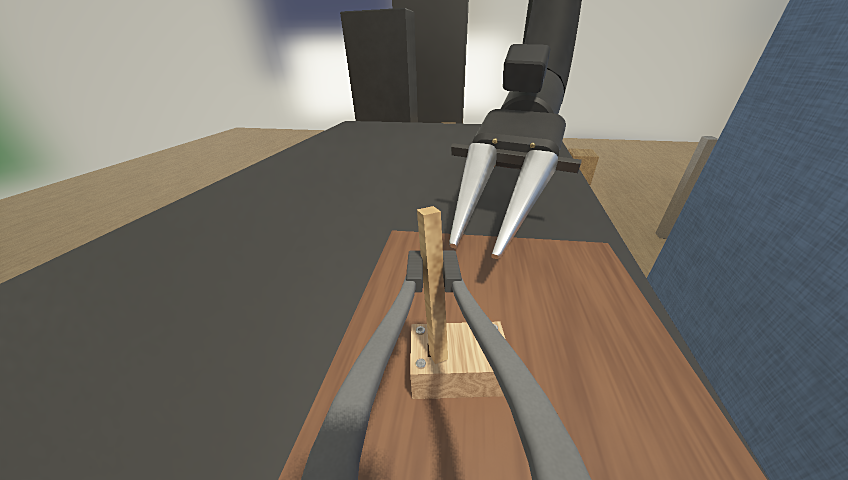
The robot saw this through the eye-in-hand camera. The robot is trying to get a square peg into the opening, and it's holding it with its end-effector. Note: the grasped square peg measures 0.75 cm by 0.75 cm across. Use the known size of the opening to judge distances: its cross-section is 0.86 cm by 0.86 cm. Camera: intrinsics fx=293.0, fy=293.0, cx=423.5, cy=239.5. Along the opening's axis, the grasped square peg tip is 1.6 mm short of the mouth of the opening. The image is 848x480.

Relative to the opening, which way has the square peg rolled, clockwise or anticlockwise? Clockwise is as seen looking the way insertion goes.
anticlockwise
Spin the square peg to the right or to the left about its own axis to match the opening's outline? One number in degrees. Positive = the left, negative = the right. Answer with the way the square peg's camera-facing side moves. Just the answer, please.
21
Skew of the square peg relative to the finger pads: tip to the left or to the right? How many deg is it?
right, 4°
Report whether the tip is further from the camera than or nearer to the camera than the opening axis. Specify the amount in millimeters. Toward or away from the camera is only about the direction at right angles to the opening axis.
nearer, 5.2 mm
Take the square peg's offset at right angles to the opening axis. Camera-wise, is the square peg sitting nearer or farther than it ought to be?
nearer
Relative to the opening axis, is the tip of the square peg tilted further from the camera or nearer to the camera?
nearer
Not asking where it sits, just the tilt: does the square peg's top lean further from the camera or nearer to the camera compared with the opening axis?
further
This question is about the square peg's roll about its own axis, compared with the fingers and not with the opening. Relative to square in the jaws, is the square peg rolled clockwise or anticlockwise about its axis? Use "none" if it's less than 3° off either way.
anticlockwise
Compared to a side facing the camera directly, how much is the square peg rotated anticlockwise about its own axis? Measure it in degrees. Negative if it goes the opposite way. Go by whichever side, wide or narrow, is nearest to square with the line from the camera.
22
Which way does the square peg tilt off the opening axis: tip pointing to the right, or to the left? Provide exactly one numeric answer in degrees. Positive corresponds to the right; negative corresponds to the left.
3
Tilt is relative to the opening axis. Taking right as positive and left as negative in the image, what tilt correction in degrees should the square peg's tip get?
-3°
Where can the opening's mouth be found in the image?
(435, 350)
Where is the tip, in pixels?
(438, 356)
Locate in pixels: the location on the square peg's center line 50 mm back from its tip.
(433, 278)
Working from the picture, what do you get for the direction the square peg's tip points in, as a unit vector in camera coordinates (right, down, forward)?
[0.07, 0.90, 0.44]
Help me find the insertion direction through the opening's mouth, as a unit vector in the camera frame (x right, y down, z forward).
[0.02, 0.84, 0.55]
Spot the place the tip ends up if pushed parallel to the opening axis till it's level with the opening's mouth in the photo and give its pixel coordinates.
(438, 358)
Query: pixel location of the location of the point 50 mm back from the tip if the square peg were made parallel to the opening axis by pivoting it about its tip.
(439, 286)
